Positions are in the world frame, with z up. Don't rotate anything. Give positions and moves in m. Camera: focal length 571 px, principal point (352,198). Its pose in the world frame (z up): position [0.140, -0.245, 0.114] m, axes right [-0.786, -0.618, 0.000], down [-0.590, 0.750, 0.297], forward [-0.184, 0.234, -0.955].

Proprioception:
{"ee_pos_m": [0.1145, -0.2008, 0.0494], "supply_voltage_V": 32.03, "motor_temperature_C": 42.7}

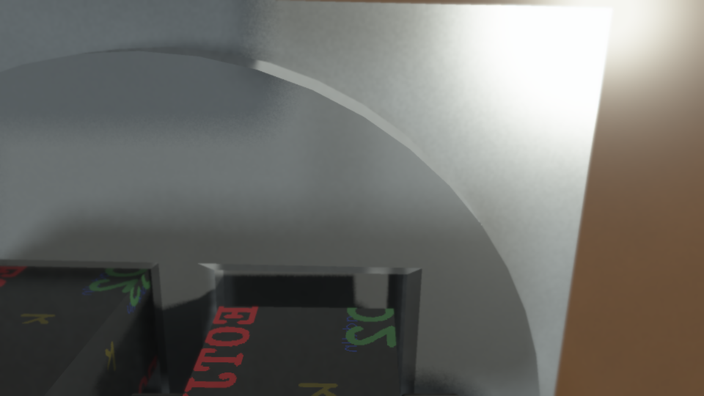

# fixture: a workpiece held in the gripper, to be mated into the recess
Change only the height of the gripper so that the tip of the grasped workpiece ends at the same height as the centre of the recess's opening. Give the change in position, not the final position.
[0.0000, 0.0000, -0.0030]
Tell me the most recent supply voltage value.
32.03 V
